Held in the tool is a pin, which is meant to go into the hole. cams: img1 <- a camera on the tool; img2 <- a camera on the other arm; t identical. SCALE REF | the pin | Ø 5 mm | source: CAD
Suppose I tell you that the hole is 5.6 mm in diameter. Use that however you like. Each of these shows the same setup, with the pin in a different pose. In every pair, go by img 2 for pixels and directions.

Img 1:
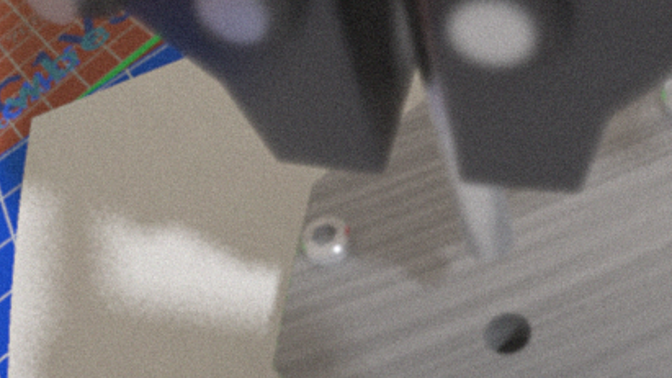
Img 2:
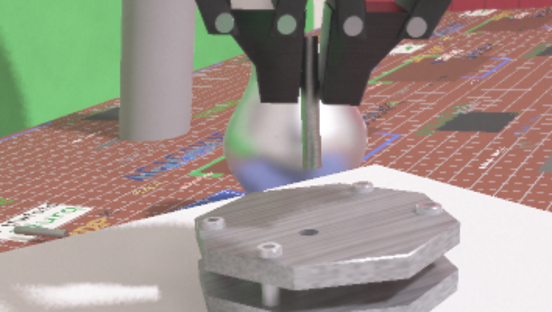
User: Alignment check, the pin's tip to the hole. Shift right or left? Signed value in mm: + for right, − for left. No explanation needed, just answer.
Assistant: -2

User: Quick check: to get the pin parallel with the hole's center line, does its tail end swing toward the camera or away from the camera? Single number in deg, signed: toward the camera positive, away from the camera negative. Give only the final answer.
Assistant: 8

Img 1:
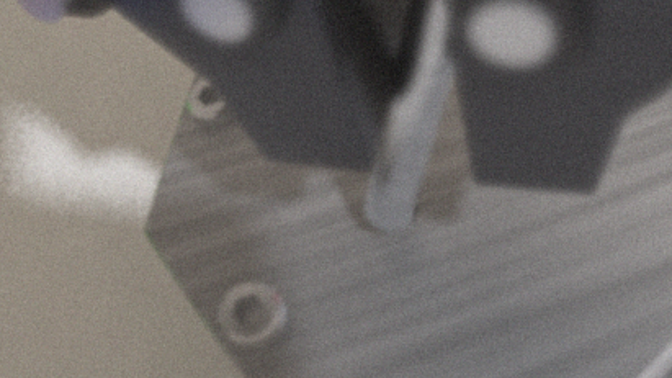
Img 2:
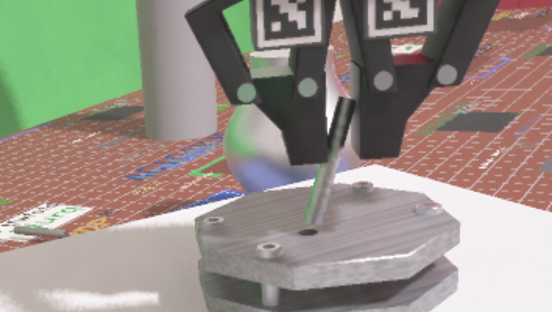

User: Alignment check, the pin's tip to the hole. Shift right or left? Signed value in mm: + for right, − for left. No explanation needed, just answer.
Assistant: -1

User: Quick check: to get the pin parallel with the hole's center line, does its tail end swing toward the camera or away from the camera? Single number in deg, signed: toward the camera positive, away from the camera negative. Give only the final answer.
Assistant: 8

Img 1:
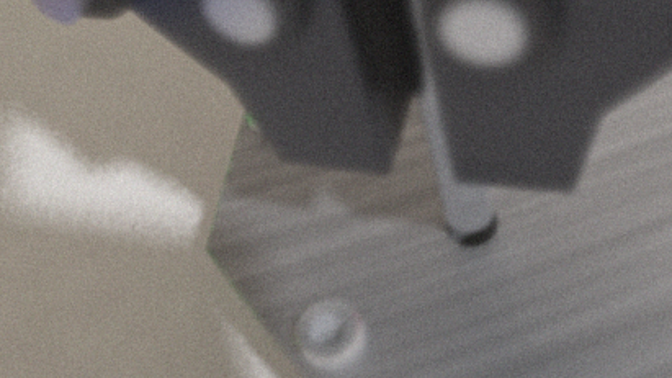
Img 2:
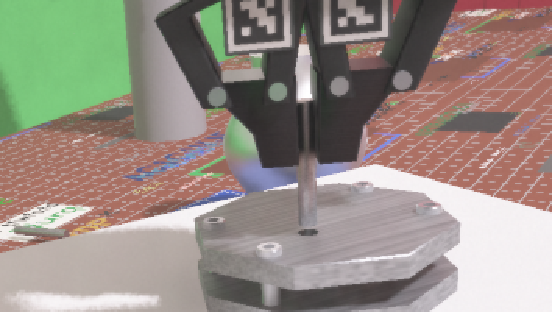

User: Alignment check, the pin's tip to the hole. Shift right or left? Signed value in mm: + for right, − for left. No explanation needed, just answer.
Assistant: 0

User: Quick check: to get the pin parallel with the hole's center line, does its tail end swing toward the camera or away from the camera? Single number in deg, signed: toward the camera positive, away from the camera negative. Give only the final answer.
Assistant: 0

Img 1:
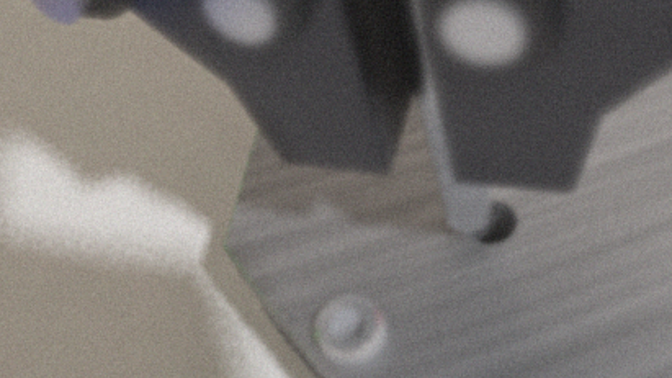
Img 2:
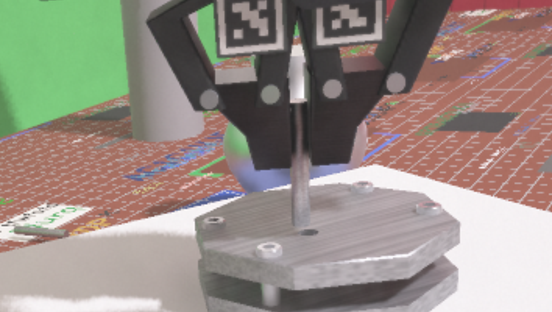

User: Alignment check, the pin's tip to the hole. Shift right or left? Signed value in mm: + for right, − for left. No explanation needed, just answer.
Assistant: 2

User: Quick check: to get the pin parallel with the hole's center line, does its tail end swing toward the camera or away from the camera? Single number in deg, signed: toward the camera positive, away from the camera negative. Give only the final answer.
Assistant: -2
